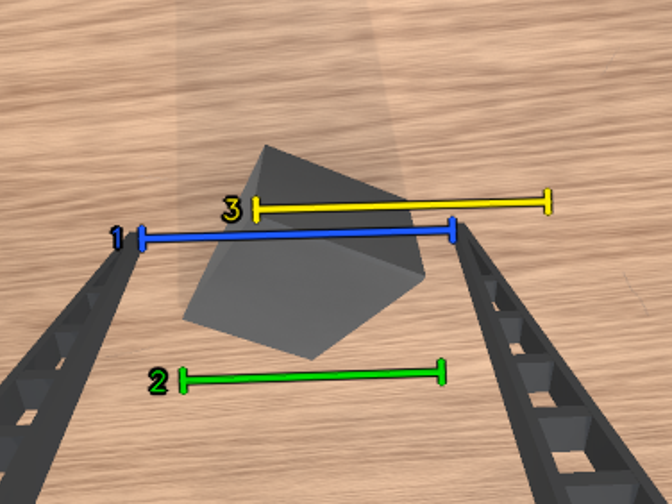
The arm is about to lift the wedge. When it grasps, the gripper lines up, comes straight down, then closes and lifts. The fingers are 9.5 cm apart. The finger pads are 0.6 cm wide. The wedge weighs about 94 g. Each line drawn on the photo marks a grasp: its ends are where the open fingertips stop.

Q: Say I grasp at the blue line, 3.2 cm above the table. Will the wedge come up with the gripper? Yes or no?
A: No
